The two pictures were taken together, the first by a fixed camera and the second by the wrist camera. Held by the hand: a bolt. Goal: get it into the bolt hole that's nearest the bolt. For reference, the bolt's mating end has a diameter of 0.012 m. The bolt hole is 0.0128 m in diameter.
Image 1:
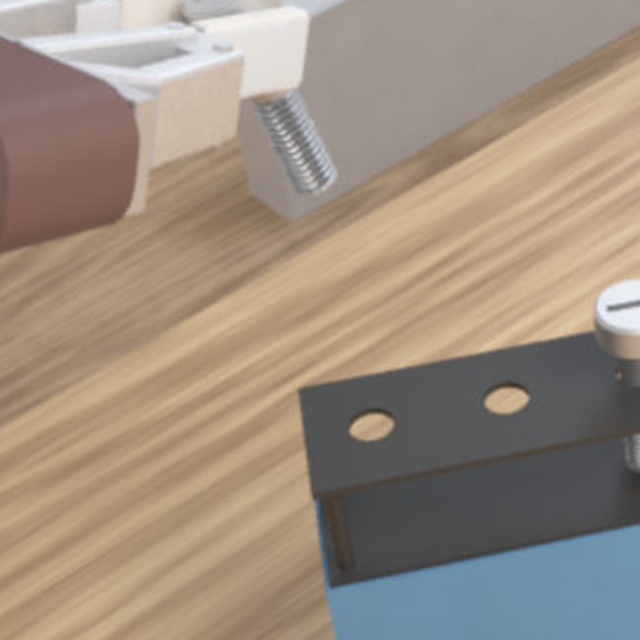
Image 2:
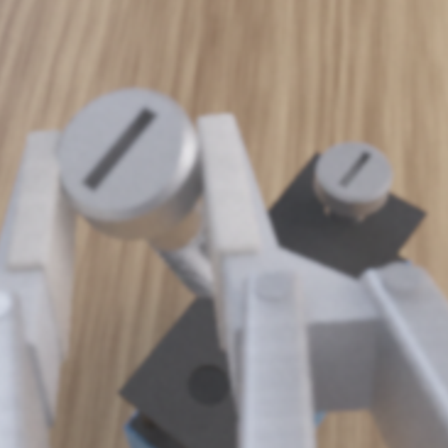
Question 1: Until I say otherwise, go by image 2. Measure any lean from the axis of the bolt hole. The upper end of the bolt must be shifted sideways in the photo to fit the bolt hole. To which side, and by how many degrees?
Right, 12°

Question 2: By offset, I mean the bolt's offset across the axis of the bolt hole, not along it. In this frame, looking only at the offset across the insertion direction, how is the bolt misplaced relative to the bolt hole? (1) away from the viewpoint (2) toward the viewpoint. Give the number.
2

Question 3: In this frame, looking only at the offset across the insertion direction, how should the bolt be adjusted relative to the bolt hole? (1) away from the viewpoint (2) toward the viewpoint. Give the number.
1

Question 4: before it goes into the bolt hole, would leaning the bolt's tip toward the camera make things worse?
no

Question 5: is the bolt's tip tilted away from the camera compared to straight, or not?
yes
